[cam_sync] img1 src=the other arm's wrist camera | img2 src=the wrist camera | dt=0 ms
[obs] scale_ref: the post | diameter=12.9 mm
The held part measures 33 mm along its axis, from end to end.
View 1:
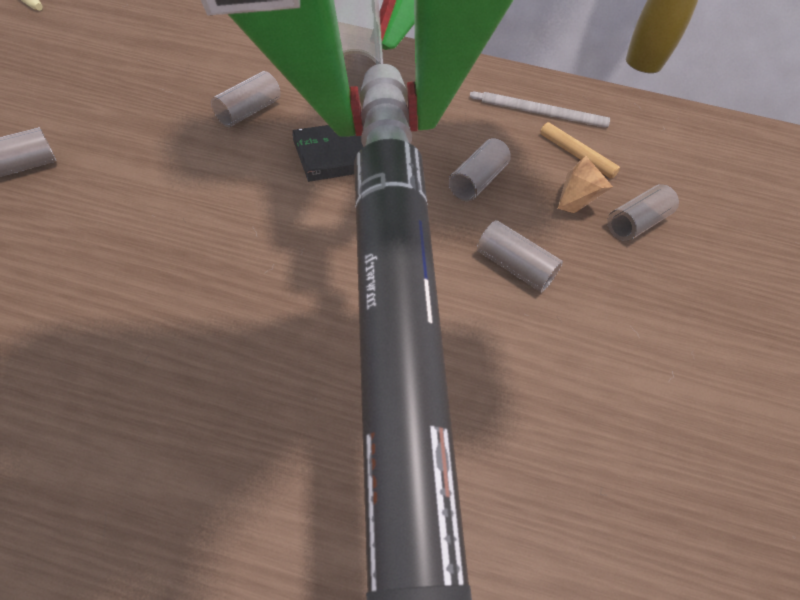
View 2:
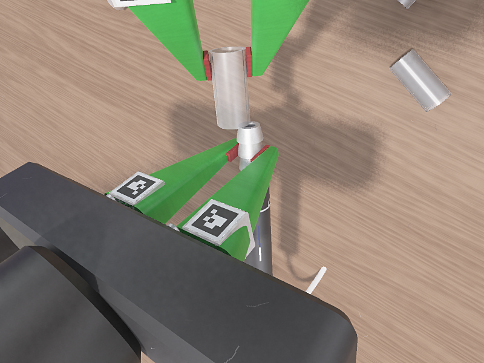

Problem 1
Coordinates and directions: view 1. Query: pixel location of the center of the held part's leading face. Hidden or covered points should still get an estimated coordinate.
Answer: (354, 75)

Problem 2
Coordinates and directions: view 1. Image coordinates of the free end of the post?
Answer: (382, 79)

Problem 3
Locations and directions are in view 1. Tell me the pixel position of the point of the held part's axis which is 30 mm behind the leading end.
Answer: (352, 6)

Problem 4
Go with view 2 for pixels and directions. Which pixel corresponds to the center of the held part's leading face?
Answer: (233, 123)

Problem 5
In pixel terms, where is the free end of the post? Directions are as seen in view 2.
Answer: (249, 124)

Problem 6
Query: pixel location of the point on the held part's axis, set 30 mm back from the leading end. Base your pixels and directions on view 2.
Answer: (227, 57)

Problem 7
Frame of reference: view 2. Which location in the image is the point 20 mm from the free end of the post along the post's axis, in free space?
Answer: (246, 81)

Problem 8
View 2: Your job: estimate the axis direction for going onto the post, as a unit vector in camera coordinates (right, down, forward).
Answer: [0.07, 0.86, 0.50]

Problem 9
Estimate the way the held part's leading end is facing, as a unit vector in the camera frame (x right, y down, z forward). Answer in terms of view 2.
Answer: [0.07, 0.86, 0.50]

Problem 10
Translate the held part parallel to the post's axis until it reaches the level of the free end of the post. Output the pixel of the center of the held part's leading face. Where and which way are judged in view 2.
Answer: (233, 123)

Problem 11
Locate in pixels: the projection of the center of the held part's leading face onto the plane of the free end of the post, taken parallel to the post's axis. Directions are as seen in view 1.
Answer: (354, 75)

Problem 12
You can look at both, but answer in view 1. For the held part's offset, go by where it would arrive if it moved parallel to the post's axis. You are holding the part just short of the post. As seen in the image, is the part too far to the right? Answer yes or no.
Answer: No

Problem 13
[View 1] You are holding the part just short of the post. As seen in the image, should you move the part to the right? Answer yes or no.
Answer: Yes

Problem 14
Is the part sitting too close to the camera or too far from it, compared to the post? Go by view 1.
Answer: Too close

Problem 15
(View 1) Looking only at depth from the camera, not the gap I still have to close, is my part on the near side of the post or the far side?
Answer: It's on the near side.
